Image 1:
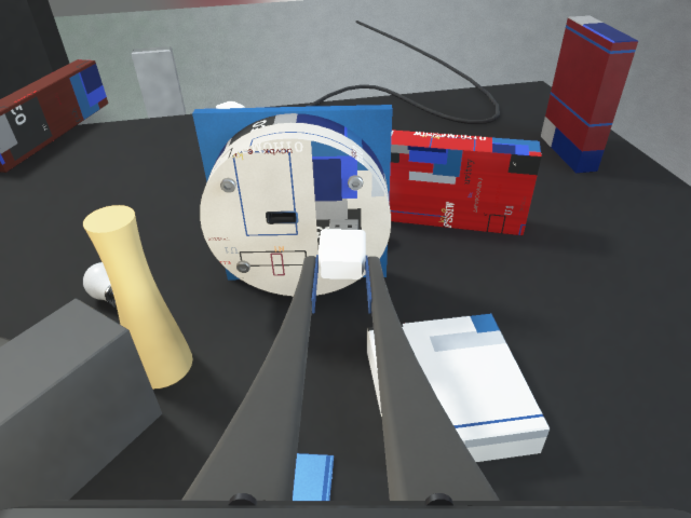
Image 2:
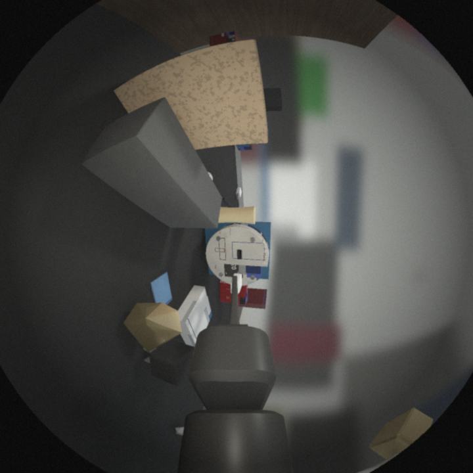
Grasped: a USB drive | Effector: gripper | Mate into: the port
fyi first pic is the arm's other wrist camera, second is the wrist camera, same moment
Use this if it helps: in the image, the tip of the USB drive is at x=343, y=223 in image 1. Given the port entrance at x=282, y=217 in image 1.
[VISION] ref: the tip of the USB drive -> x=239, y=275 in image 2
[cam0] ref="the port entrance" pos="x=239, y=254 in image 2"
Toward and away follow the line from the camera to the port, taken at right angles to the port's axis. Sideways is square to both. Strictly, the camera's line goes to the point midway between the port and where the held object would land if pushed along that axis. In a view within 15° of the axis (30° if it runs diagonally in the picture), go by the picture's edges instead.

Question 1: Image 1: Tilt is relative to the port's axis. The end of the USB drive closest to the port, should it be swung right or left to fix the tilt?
It should be swung left.

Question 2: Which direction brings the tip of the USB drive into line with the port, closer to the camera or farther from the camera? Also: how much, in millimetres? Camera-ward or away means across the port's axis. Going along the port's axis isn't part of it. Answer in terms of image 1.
farther, 4.2 mm

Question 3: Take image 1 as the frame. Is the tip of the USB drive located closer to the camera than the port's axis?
yes

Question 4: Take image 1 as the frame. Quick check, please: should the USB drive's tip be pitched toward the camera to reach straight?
Yes

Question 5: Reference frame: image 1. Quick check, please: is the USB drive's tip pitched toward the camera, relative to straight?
No
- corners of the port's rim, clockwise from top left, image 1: x=267, y=213, x=295, y=212, x=296, y=222, x=268, y=222
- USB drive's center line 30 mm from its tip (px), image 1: x=341, y=265
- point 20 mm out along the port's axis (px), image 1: x=277, y=244
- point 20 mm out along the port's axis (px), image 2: x=236, y=260
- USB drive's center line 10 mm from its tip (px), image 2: x=238, y=279
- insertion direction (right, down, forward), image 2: [0.21, -0.27, 0.94]
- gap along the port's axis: 6.5 mm
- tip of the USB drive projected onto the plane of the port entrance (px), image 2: x=240, y=273
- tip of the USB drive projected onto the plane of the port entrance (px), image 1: x=343, y=215

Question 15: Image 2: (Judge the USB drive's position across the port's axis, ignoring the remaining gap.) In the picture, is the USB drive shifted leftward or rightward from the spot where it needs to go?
It's shifted rightward.

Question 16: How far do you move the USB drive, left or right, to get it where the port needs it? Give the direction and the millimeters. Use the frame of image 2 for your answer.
11.8 mm left
